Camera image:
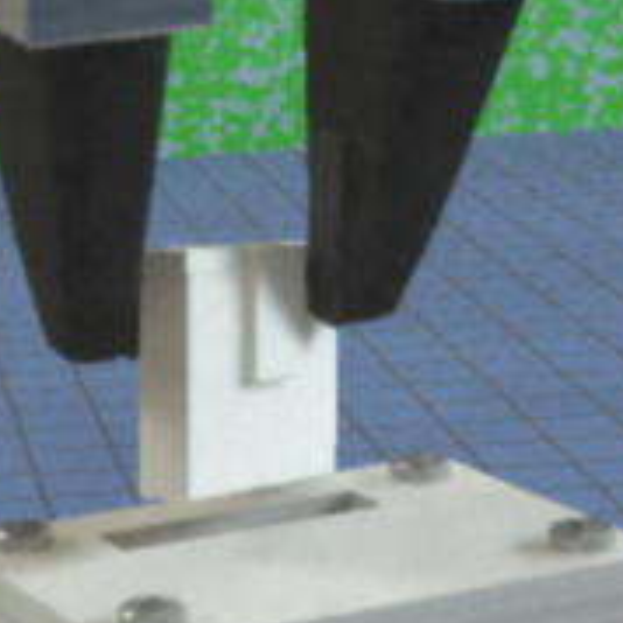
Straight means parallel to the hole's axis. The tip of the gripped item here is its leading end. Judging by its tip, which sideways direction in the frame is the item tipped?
Left

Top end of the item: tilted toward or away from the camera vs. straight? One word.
away
